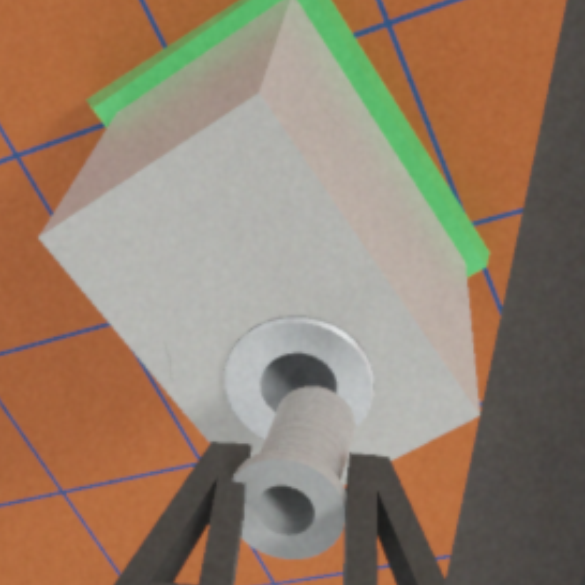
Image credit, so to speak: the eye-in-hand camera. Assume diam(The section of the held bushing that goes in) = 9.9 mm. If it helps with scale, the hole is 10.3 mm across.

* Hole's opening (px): (298, 387)
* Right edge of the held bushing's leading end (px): (354, 429)
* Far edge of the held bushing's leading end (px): (311, 455)
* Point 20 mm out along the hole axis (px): (286, 472)
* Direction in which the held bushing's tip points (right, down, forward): [0.15, -0.53, 0.83]
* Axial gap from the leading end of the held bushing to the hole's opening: 12 mm
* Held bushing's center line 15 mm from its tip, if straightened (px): (307, 492)
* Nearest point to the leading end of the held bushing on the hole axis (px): (291, 434)
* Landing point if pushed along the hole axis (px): (321, 374)
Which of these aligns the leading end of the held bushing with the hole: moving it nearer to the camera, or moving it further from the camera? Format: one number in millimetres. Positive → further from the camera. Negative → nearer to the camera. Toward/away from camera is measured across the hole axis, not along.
2
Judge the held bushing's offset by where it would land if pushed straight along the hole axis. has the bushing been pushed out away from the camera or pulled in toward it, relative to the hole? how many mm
pulled in toward the camera, 2 mm
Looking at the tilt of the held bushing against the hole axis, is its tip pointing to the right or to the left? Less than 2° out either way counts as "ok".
Right
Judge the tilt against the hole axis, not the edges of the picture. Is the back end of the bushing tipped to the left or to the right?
left
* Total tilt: 6.5°
